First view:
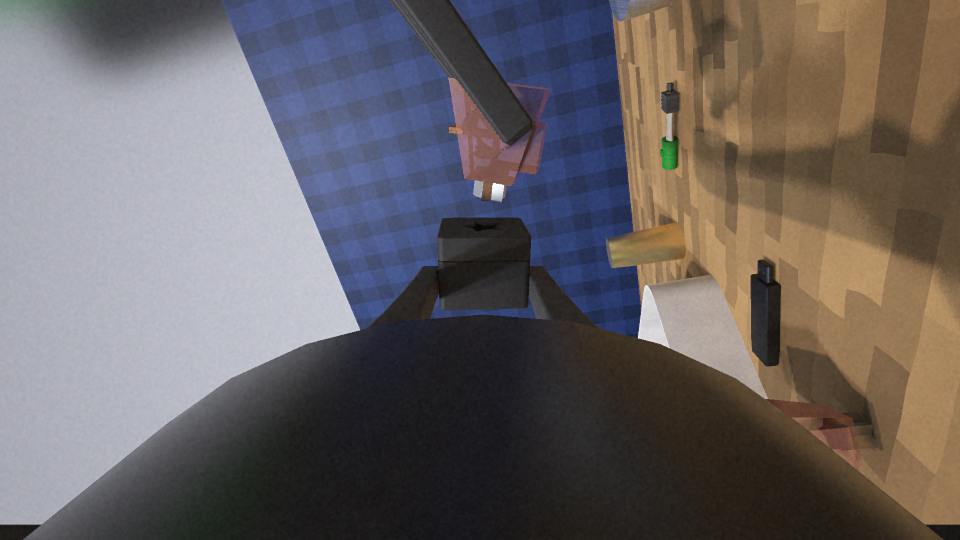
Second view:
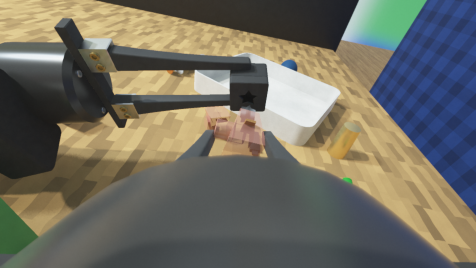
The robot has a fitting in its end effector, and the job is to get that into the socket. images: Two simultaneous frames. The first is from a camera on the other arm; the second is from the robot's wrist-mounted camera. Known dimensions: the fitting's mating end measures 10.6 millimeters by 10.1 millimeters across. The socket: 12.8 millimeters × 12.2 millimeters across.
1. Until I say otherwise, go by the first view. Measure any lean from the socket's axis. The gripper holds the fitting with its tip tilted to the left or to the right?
The tip is tilted to the left.
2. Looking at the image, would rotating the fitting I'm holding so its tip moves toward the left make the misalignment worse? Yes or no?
Yes
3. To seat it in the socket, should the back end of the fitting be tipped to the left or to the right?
left
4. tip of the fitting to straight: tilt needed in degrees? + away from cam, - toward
-6°
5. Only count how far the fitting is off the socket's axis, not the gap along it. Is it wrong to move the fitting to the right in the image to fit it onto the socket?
Yes
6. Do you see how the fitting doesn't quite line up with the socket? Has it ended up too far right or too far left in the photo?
It's ended up too far right.
